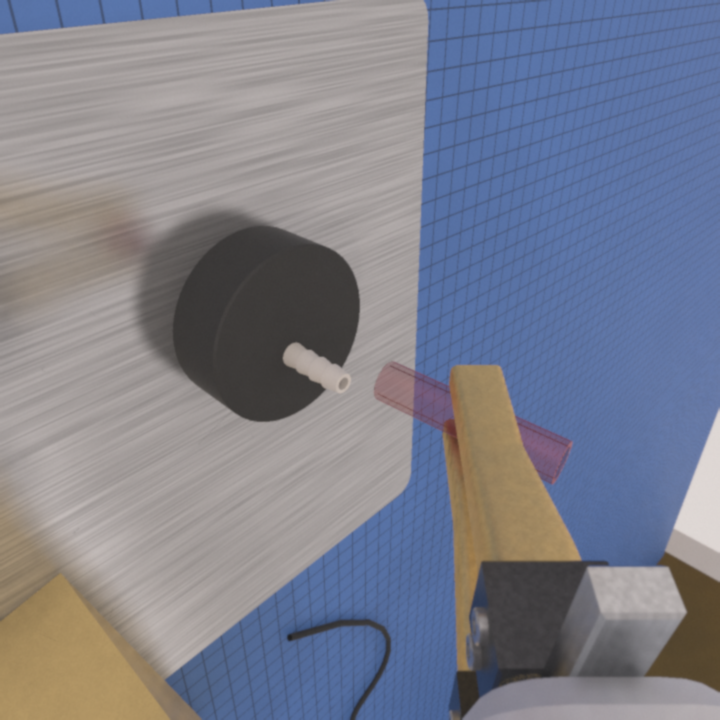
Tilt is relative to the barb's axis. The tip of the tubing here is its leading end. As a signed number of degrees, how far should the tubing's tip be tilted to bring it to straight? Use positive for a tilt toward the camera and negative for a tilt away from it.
-10°

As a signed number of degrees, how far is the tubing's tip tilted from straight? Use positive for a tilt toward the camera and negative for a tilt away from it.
+10°

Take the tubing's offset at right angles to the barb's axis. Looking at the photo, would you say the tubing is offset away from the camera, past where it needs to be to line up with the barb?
No

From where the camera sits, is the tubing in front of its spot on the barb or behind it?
in front

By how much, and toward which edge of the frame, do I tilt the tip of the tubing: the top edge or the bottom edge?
4° toward the top edge

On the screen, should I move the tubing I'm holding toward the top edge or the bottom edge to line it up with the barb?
bottom
